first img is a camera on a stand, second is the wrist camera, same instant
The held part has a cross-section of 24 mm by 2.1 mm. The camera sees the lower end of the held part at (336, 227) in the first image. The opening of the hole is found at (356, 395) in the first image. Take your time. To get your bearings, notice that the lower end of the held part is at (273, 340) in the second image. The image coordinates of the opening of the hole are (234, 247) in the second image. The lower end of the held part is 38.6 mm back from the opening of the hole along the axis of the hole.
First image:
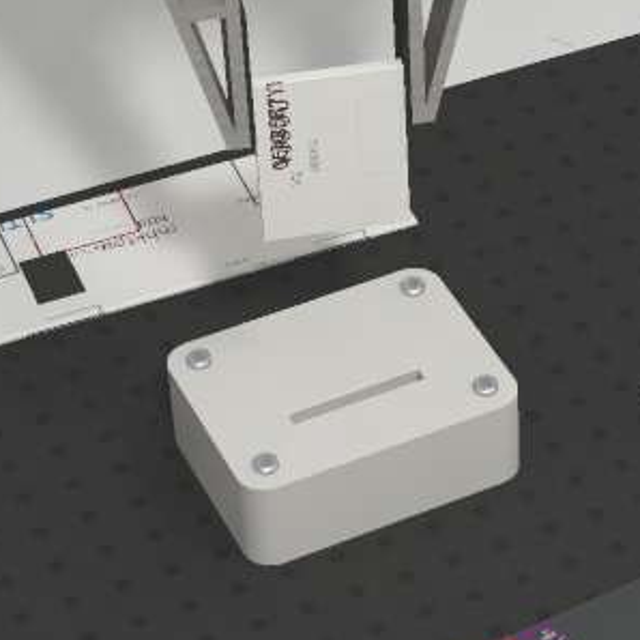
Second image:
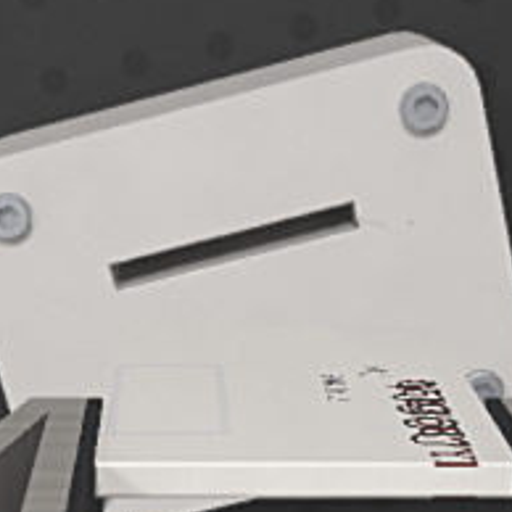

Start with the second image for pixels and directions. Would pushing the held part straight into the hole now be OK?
Not yet. Twist the held part 15 deg counterclockwise, as seen from its back end. Shift the held part 1.7 mm left. Then guide it straight in.
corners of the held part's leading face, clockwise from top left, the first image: (262, 234), (407, 212), (409, 221), (264, 242)
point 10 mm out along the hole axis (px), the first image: (353, 352)
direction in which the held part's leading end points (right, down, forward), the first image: [0.02, 0.74, 0.67]
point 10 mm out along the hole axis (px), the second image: (237, 268)
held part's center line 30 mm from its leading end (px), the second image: (304, 469)
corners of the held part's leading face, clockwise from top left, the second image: (114, 326), (434, 326), (432, 354), (114, 354)
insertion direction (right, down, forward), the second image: [0.00, -0.35, 0.94]
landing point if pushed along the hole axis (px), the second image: (251, 242)
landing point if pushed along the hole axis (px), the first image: (347, 399)
